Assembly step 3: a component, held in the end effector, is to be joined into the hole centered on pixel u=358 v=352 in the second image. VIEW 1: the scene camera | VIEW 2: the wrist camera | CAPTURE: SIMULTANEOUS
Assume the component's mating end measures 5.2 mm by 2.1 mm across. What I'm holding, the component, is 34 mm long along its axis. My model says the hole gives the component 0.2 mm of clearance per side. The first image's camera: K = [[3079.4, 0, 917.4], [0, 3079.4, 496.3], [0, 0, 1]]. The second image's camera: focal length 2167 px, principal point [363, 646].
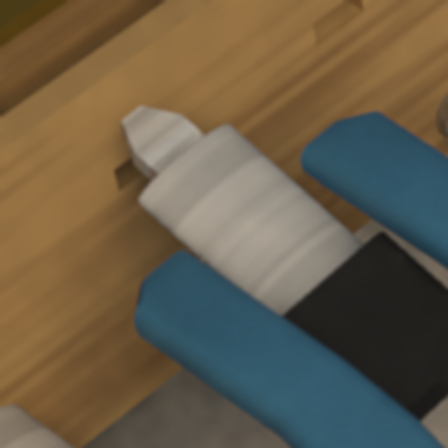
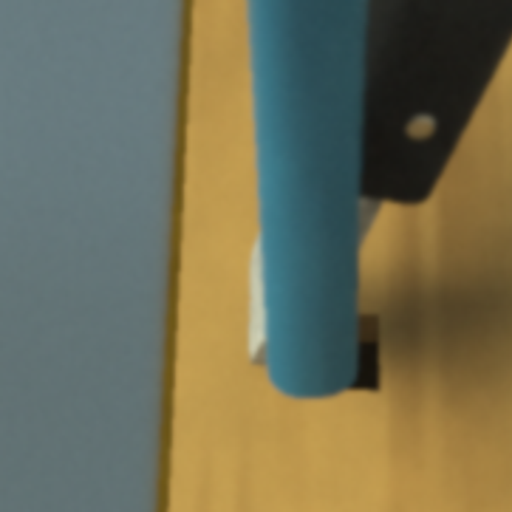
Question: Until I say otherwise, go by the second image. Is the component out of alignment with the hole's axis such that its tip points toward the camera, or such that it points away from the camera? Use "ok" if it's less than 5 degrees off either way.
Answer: ok
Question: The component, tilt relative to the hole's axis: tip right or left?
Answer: Left
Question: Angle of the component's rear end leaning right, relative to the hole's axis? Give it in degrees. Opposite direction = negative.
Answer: 18
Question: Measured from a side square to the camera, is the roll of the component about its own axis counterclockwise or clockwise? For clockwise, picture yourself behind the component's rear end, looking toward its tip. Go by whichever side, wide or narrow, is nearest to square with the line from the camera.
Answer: Counterclockwise
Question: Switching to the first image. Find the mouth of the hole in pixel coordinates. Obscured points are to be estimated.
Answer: [142, 162]
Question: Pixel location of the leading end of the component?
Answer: [131, 115]
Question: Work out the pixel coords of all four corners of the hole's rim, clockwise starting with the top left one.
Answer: [113, 170], [165, 132], [170, 153], [119, 191]
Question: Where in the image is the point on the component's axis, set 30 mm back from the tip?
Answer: [399, 355]
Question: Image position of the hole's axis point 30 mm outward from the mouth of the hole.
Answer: [399, 338]
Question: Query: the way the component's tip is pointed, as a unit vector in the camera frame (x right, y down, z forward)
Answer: [-0.75, -0.66, 0.09]
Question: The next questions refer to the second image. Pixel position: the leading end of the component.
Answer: [256, 350]
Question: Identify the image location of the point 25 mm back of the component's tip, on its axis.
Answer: [391, 62]
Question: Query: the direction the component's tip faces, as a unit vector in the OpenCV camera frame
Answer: [-0.31, 0.47, 0.82]
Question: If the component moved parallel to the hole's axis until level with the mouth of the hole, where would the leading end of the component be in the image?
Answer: [256, 356]
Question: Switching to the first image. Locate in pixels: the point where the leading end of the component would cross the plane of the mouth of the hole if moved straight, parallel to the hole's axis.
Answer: [125, 112]
